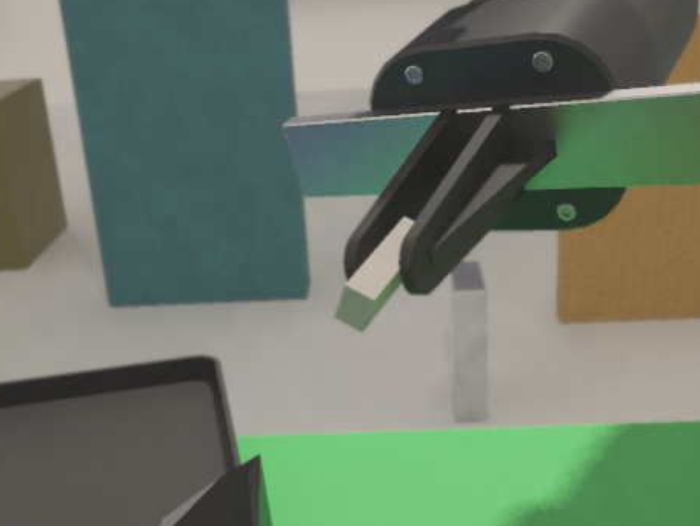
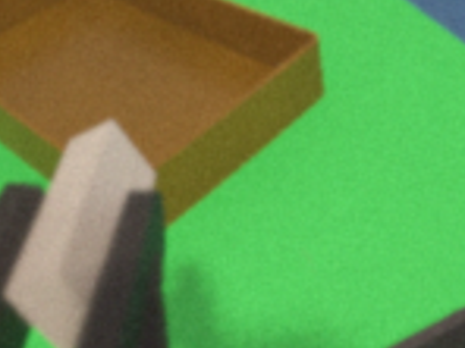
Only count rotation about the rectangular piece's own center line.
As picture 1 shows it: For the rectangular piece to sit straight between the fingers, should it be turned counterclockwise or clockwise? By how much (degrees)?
counterclockwise, 32°
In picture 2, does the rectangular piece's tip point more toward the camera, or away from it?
away
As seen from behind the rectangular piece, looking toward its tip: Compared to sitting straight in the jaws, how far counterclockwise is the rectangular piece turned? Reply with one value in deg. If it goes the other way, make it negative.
32
